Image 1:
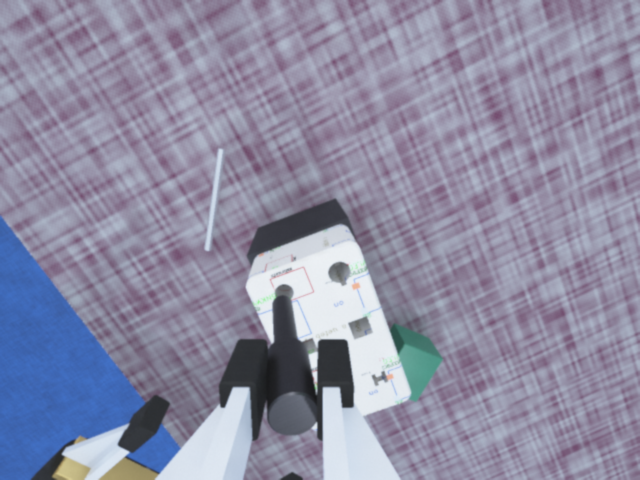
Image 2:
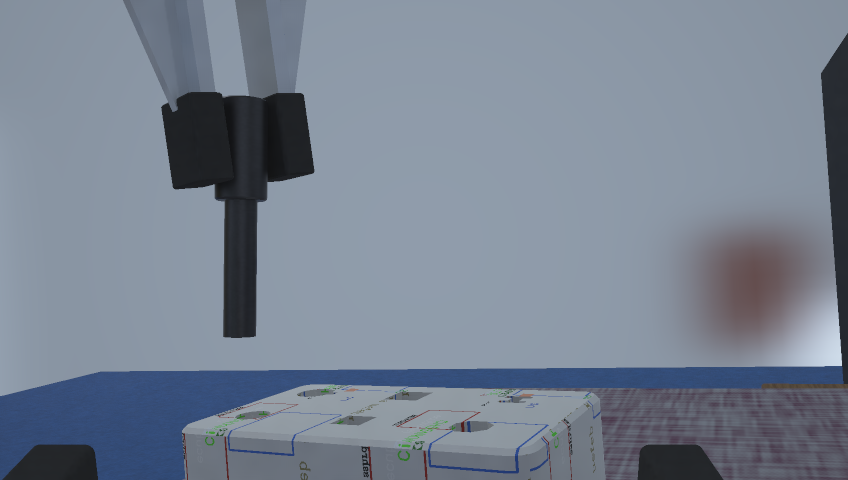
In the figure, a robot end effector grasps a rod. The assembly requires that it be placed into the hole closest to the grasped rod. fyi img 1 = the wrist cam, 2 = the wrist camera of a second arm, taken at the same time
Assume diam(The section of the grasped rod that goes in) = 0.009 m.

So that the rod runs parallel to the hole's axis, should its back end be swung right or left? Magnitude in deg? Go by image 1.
left, 5°
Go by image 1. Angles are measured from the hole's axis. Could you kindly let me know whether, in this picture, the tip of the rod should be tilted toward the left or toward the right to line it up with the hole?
The tip should be tilted toward the right.
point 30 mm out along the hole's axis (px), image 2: (245, 306)
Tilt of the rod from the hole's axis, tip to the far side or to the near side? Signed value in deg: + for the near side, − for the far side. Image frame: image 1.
+1
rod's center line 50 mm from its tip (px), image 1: (289, 377)
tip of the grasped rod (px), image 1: (282, 304)
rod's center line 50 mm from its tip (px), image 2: (241, 158)
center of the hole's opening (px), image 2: (252, 415)
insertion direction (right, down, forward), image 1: [-0.07, -0.27, 0.96]
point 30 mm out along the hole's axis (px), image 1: (282, 321)
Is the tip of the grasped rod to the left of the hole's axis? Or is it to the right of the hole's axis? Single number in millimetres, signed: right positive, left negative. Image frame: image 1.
-0.6
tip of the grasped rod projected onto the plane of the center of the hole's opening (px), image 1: (283, 285)
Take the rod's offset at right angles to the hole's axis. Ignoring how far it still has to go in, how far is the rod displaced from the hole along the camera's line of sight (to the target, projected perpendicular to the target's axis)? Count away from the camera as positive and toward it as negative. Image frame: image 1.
-3.9 mm
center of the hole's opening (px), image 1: (284, 292)
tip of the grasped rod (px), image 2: (239, 336)
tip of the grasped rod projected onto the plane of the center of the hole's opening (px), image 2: (245, 413)
